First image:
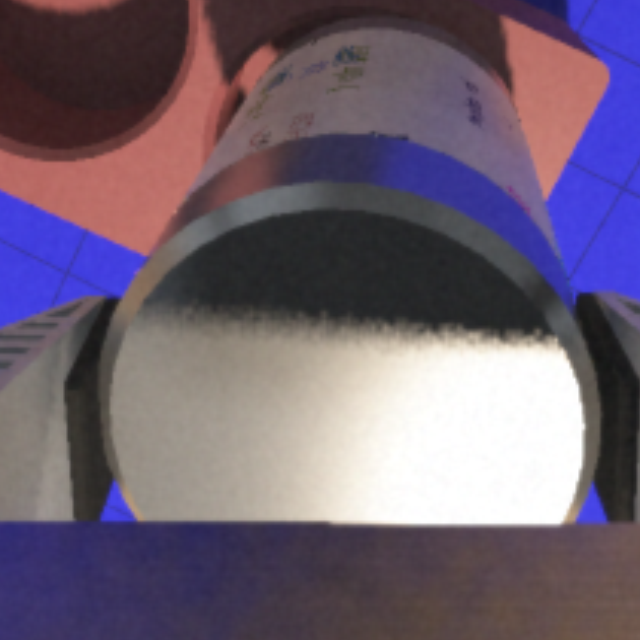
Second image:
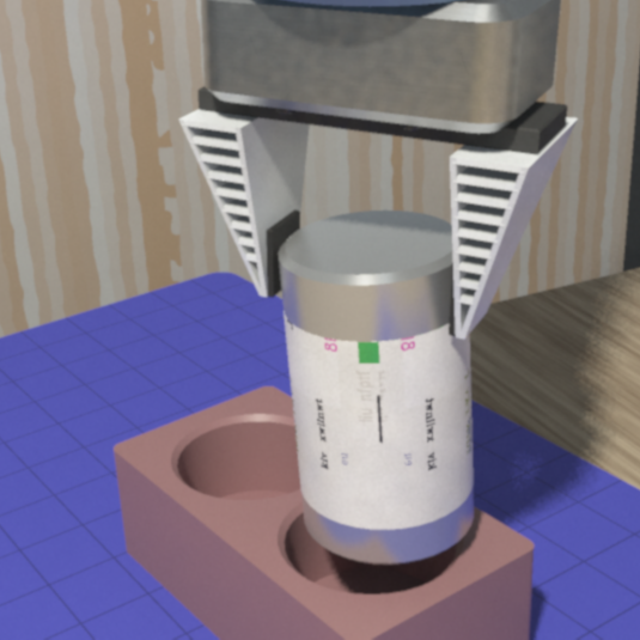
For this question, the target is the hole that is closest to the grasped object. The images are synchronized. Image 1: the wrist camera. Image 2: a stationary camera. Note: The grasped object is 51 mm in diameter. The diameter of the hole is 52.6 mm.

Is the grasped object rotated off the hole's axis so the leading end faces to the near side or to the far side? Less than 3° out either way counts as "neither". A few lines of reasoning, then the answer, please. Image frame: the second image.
If it were straight, the grasped object would be seen about 55° from end-on
It's seen about 55° from end-on
Its tail end leans 55 - 55 = 0°
Answer: neither

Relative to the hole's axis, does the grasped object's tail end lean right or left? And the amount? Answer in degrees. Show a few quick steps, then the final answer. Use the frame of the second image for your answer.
Leading end at (388, 516)
50 mm back along its center line: (379, 371)
If it were straight, that would be at (386, 370)
The difference has a component of 7.0 px left
At about 3.54 px/mm, that's 7.0 / 3.54 = 2.0 mm
Its tail end leans asin(2.0 / 50) = 2° that way, so its leading end points right
Answer: 2° left

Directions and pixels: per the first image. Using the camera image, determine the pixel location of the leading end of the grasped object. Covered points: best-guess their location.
(379, 153)

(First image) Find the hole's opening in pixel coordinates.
(352, 155)

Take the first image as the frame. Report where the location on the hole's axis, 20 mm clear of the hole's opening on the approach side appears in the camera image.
(348, 189)

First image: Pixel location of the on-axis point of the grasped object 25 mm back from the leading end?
(372, 202)

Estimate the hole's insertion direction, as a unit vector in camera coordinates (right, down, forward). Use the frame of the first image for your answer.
[0.09, -0.21, 0.97]

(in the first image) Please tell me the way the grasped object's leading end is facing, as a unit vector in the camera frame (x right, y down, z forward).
[0.12, -0.23, 0.96]

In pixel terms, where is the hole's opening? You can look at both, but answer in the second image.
(369, 535)

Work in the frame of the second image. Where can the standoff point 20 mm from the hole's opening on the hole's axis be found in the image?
(368, 480)

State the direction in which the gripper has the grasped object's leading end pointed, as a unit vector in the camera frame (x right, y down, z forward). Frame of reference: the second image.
[0.11, 0.90, 0.42]

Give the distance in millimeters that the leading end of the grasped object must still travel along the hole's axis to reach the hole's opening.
7.0 mm

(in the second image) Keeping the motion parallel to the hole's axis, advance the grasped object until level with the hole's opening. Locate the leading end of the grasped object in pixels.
(388, 535)

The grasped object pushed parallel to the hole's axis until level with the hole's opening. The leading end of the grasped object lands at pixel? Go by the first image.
(380, 142)

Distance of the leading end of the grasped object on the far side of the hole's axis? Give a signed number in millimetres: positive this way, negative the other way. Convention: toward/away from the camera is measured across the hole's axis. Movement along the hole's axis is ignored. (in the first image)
-2.9

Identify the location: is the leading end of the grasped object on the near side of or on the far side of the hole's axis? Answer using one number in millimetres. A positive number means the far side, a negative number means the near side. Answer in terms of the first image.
-2.9

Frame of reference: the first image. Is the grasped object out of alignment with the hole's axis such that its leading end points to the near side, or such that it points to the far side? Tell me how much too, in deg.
1° to the near side
